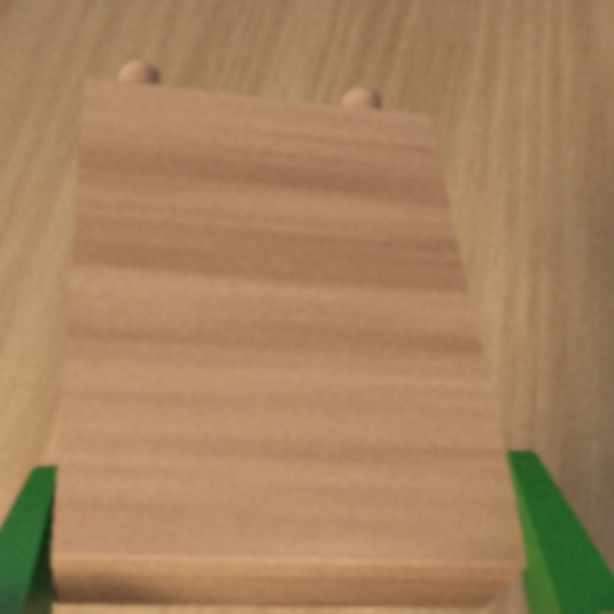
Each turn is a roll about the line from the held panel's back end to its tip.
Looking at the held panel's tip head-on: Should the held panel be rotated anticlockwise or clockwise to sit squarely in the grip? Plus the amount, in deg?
clockwise, 12°

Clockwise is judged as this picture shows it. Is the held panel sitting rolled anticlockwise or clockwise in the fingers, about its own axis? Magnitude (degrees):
clockwise, 12°

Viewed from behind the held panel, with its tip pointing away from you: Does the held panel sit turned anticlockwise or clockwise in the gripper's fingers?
clockwise

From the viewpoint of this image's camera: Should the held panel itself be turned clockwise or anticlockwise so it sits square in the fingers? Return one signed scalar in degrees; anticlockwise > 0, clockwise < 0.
12
